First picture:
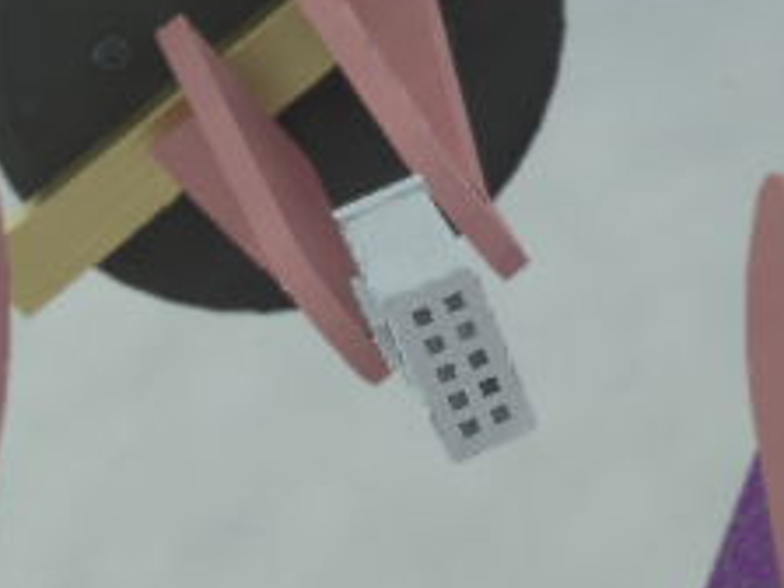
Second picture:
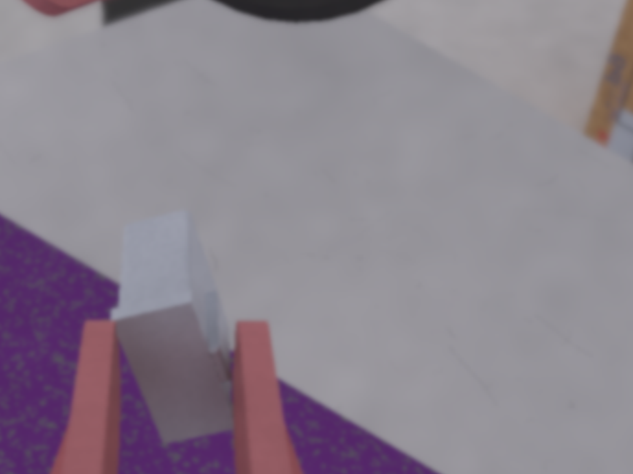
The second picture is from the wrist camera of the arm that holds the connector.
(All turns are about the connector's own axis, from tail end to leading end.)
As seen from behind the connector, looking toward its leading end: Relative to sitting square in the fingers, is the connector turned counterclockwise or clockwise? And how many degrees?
counterclockwise, 17°
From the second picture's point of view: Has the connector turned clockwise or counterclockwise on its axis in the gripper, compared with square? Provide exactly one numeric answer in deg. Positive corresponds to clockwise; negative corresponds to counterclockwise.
-17
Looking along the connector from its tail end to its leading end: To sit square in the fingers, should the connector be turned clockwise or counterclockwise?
clockwise
